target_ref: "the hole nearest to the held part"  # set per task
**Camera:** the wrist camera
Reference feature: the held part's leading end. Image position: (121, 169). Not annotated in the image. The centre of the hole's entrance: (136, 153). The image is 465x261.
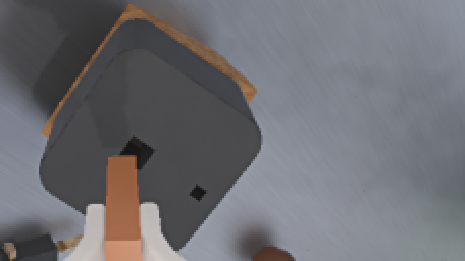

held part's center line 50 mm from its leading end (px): (123, 240)
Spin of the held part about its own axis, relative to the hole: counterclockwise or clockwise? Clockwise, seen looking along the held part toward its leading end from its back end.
counterclockwise
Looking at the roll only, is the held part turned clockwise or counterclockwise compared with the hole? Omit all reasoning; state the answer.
counterclockwise
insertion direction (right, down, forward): [-0.02, -0.32, 0.95]
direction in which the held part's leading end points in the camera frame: [-0.05, -0.29, 0.96]
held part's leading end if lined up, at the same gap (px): (136, 169)
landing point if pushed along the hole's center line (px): (122, 152)
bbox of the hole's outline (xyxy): [117, 135, 155, 170]
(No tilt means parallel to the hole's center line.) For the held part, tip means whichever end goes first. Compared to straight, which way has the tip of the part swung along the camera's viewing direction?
Away from the camera
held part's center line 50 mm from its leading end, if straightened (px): (117, 246)
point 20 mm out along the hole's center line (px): (136, 177)
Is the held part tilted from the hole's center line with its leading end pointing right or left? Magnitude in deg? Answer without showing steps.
left, 1.4 degrees
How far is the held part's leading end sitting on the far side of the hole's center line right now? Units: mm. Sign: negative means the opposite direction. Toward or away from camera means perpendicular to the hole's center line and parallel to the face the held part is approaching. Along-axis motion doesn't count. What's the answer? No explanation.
0
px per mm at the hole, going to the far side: 2.8
